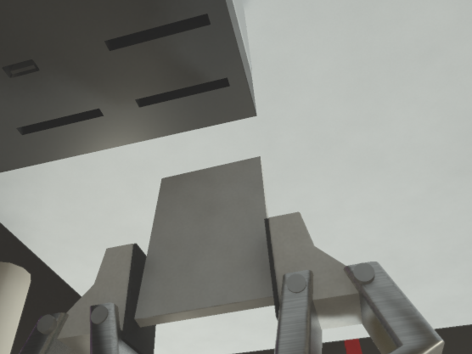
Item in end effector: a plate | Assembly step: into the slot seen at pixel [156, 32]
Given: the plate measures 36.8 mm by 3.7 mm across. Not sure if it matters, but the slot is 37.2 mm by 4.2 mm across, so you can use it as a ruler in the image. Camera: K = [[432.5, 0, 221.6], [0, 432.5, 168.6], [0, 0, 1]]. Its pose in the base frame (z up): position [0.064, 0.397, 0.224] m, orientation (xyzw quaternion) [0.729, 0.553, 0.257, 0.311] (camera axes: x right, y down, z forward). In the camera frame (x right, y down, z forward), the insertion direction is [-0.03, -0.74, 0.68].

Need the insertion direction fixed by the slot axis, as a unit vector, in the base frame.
[0.00, 0.00, -1.00]
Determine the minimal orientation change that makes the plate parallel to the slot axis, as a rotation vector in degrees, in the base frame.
[0, 11, 0]
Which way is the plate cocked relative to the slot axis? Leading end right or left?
Right
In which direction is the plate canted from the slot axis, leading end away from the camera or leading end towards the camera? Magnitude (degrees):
Away, 10.1°
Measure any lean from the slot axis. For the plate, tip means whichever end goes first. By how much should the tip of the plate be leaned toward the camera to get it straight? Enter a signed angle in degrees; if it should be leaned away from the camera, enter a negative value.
10.1°
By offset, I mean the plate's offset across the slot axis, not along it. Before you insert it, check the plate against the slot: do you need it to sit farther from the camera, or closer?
Closer
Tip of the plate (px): (211, 171)
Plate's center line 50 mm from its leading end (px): (206, 284)
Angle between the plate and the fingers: 10.6°
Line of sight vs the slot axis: 30.6°
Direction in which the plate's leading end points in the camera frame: [0.01, -0.60, 0.80]
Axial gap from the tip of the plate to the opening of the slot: 30 mm
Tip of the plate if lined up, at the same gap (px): (149, 86)
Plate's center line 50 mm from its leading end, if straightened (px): (214, 302)
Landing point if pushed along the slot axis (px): (210, 115)
